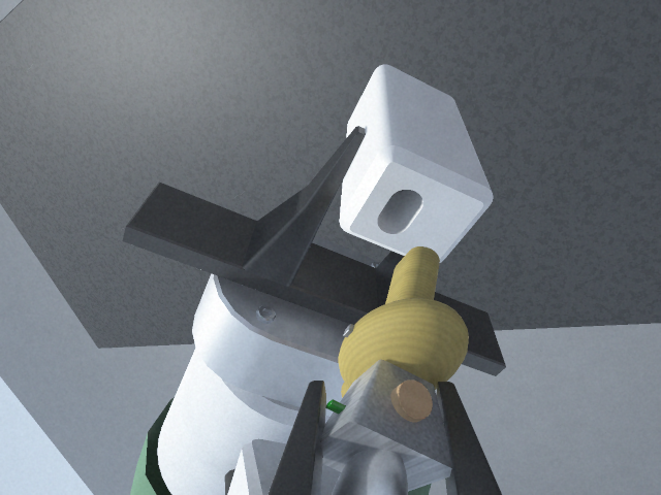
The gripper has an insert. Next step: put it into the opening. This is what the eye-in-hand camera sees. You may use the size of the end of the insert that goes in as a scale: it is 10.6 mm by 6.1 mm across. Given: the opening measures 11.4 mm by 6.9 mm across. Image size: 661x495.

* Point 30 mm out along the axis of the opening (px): [411, 326]
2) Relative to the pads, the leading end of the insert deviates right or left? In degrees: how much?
13 degrees right
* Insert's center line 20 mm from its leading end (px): [397, 354]
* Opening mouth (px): [399, 212]
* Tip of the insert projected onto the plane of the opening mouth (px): [412, 227]
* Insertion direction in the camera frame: [0.06, -0.63, 0.78]
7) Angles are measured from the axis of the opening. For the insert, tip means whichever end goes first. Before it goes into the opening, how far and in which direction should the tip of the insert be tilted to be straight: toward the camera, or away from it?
3° away from the camera
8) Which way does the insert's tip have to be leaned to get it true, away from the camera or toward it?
Away
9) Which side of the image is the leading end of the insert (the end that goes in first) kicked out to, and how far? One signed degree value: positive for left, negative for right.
-14°
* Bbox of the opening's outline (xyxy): [377, 189, 423, 234]
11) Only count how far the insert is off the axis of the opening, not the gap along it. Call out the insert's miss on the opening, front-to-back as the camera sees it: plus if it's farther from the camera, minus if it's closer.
+4.1 mm
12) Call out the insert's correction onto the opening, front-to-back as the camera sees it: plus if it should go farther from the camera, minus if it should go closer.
-4.1 mm
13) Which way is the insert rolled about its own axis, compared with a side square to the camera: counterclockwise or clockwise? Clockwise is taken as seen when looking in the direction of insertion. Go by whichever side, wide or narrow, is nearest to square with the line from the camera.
Clockwise
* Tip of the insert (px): [416, 264]
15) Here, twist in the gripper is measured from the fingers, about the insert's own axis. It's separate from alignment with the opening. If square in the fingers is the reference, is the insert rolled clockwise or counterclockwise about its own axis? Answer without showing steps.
Clockwise
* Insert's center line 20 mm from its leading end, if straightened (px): [428, 351]
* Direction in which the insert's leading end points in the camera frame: [0.28, -0.68, 0.68]
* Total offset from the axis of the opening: 4.6 mm
